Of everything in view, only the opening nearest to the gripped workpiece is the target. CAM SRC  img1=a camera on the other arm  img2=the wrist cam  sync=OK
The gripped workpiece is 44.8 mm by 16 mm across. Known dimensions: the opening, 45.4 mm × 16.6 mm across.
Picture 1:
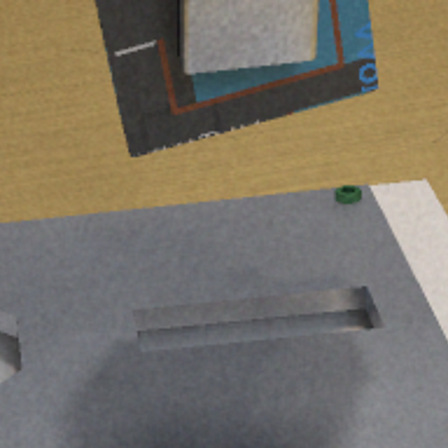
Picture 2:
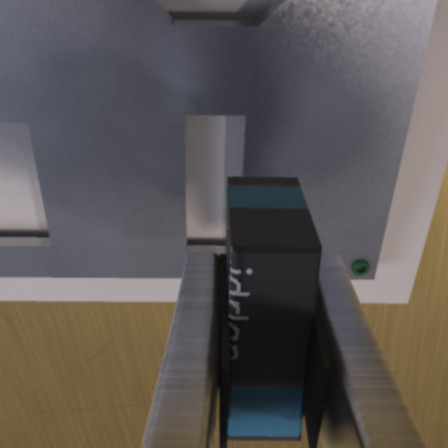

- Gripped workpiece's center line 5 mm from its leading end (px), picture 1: (242, 83)
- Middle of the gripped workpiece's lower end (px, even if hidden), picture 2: (257, 264)

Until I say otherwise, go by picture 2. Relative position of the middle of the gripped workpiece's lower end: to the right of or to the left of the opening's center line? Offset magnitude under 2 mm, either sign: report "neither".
Right

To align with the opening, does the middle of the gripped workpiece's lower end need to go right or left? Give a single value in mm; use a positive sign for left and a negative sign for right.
10.6
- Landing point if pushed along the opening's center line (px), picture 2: (250, 188)
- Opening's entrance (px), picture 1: (255, 318)
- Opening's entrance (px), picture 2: (213, 190)
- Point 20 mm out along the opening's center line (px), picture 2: (214, 227)
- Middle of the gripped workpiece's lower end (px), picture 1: (246, 109)

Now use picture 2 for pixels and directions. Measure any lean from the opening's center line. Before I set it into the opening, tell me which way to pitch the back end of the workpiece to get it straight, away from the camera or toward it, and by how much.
Away from the camera by 10.0°

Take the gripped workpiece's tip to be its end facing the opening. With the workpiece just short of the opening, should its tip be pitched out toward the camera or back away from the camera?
Out toward the camera
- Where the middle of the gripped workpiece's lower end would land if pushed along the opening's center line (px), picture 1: (243, 292)
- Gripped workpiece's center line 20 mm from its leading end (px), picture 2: (262, 304)

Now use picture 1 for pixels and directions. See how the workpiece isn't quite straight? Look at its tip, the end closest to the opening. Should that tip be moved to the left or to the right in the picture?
Left
